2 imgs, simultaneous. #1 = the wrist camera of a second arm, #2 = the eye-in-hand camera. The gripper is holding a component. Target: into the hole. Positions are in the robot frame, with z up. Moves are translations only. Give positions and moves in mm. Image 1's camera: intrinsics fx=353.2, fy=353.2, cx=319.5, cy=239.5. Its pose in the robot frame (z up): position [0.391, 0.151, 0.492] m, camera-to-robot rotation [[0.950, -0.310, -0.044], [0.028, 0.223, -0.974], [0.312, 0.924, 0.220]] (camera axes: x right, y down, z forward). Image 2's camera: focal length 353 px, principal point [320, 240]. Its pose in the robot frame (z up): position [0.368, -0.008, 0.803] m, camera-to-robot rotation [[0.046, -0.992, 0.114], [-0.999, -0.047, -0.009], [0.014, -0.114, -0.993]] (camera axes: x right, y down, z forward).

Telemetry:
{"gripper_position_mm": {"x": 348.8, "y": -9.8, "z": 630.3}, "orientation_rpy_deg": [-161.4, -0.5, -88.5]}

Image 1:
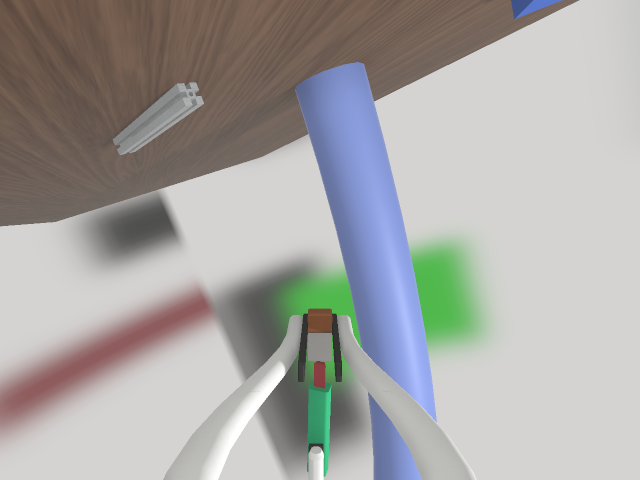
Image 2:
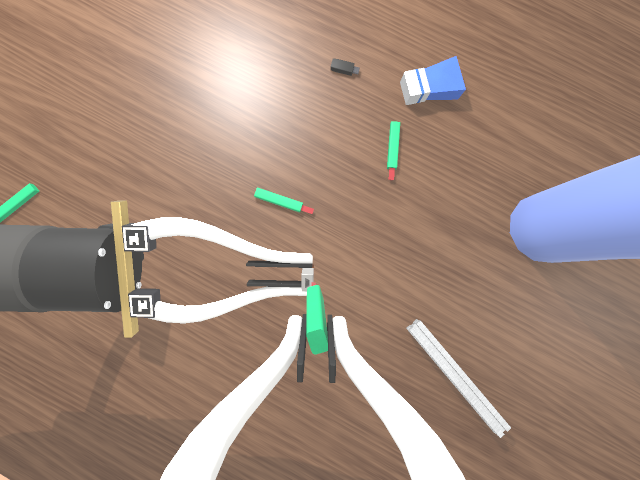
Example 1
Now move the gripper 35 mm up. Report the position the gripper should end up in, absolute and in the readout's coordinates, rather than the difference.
{"x": 348.8, "y": -9.8, "z": 665.3}
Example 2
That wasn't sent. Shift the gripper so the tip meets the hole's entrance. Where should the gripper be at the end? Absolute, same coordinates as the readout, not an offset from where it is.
{"x": 350.3, "y": -5.1, "z": 624.5}
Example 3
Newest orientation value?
[-161.4, -0.5, -88.5]
